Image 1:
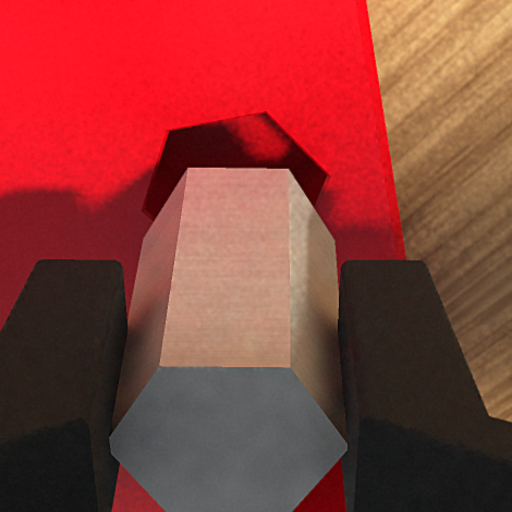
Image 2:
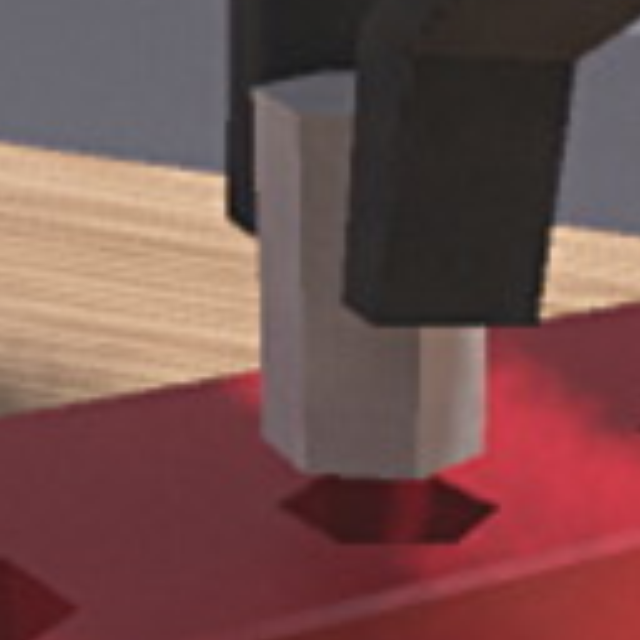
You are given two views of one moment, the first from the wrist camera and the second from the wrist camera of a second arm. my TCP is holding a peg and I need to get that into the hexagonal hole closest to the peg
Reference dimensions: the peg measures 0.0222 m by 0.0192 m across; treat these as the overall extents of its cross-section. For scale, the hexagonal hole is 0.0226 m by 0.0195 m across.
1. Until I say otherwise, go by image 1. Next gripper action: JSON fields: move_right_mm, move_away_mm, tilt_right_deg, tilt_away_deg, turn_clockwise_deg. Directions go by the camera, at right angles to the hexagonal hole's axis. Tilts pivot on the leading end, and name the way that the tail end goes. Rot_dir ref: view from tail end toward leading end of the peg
{"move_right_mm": -0.5, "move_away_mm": -2.0, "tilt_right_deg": 2, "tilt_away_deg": 0, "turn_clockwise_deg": -12}
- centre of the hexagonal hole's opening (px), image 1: (235, 193)
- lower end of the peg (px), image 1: (239, 239)
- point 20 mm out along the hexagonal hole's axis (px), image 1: (234, 296)
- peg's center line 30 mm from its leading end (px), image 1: (228, 425)
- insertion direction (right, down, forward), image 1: [-0.04, -0.58, 0.81]
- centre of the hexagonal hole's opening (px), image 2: (388, 505)
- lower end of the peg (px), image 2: (373, 444)
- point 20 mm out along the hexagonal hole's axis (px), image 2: (391, 306)
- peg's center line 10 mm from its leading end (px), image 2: (372, 343)
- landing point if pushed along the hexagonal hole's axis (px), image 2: (372, 509)
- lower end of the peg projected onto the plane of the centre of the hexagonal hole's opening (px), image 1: (239, 208)
